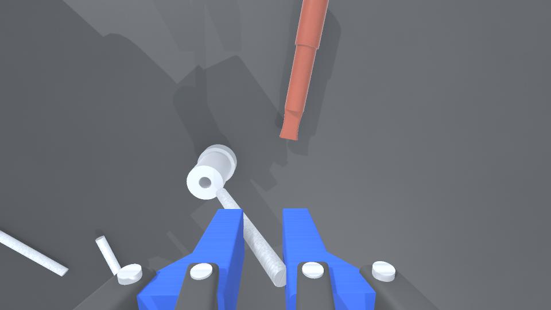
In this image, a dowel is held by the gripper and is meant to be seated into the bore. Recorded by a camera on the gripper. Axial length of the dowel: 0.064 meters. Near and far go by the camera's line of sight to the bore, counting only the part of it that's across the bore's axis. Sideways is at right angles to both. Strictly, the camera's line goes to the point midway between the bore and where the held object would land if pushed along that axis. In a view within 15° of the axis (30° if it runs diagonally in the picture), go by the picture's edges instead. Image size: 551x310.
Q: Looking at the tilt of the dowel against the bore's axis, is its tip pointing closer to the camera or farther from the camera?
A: Farther

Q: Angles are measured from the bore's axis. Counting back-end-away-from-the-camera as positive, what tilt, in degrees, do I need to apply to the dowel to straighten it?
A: 14 degrees

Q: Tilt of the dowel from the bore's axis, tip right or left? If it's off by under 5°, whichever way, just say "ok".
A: Left
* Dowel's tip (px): (221, 193)
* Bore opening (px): (204, 182)
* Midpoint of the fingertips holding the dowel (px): (263, 232)
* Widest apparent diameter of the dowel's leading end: 11 px
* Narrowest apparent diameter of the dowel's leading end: 10 px
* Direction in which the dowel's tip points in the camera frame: [-0.43, -0.23, 0.87]
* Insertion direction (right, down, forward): [-0.01, -0.27, 0.96]
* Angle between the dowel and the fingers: 25°
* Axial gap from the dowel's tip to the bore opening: 2.8 mm
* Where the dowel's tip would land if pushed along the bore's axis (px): (222, 190)
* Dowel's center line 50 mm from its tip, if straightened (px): (189, 263)
